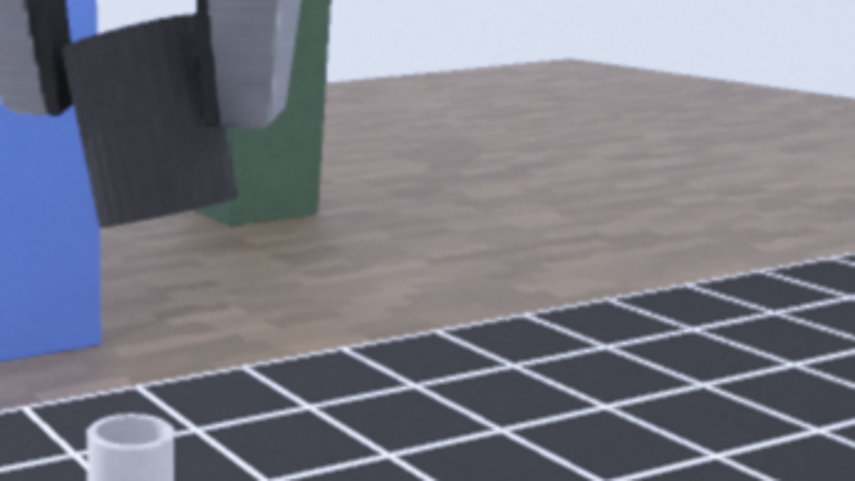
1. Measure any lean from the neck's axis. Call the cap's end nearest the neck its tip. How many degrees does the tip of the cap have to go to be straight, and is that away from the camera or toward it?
11°, away from the camera
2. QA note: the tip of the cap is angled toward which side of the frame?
Right
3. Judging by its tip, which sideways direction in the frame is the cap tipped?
Right
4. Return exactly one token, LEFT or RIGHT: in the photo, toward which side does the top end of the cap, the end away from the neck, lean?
LEFT
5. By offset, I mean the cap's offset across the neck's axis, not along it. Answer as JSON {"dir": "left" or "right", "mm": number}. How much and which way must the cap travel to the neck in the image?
{"dir": "left", "mm": 4.7}
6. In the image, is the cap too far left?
No
